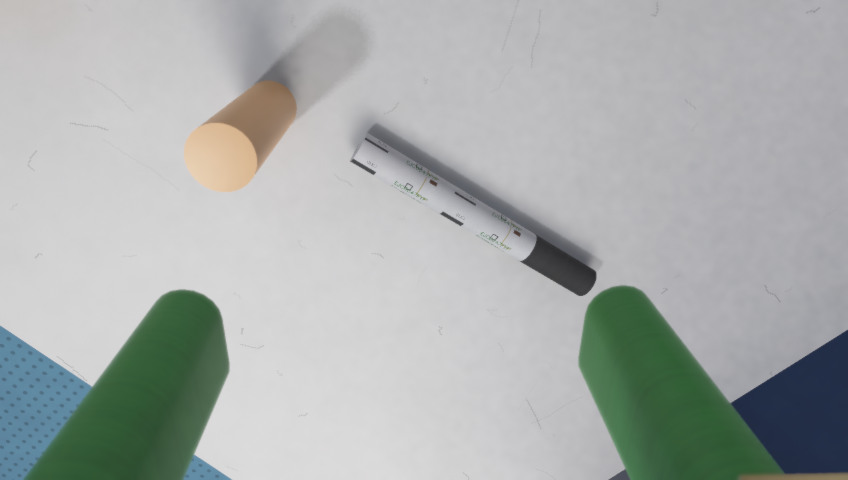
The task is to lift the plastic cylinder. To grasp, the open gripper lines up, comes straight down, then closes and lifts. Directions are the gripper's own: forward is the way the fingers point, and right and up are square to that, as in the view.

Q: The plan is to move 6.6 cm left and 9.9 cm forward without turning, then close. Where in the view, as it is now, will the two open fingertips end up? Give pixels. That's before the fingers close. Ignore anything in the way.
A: (107, 171) and (304, 170)

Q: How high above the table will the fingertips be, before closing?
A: 8.7 cm

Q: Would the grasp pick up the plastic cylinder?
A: No
